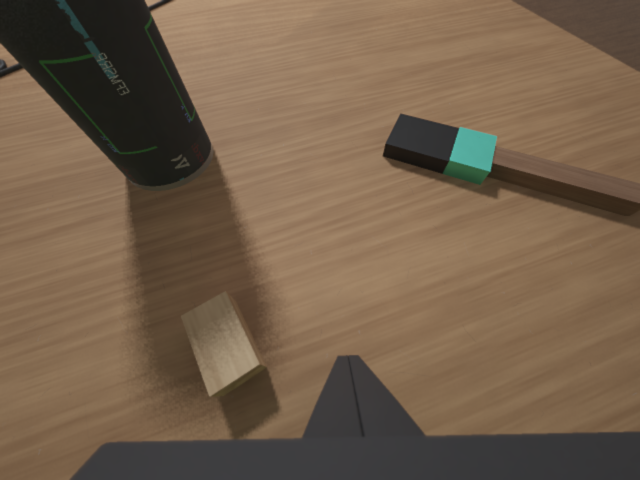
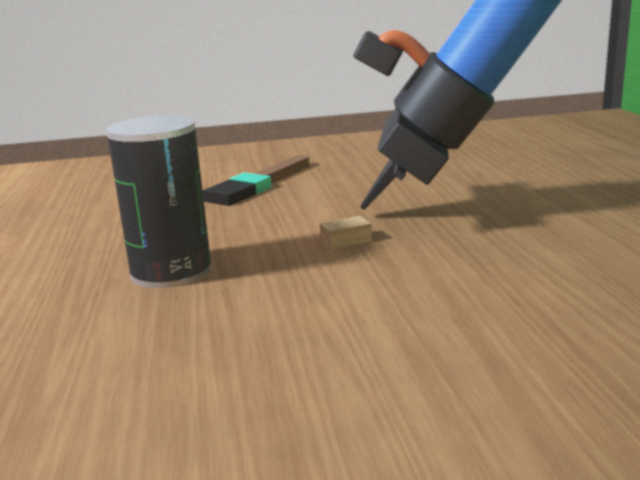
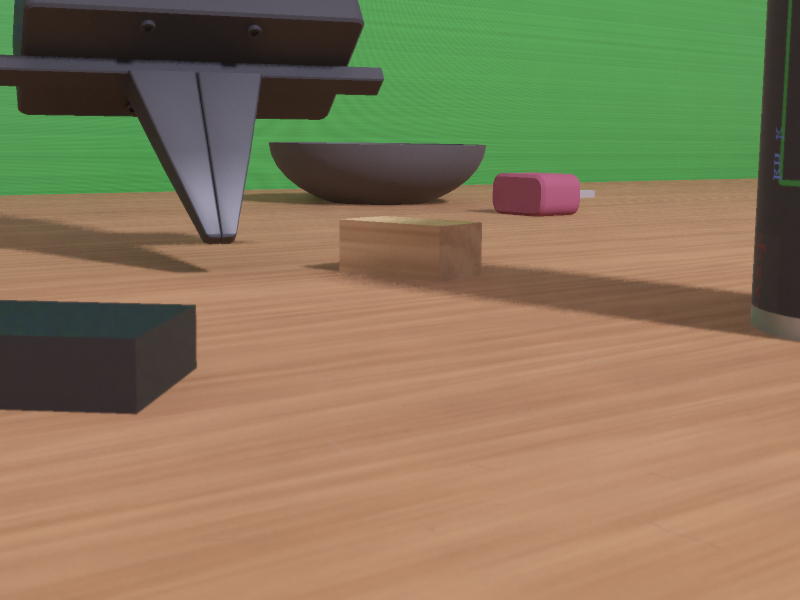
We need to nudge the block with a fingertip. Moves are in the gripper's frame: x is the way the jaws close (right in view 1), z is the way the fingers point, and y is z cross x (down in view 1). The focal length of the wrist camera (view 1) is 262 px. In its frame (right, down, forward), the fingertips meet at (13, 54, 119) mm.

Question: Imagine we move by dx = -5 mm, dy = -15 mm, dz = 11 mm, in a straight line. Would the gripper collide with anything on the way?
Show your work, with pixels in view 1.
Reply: Path of the gripper's tip: (347, 359) to (335, 317)
Height above the table: 11 mm to 11 mm
Nothing is in the way.
Answer: No.

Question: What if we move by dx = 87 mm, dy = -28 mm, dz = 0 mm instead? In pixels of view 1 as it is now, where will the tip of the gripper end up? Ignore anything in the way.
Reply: (545, 294)

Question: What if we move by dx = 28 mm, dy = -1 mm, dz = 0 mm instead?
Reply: (408, 355)

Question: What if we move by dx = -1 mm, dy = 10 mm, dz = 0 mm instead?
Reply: (345, 379)
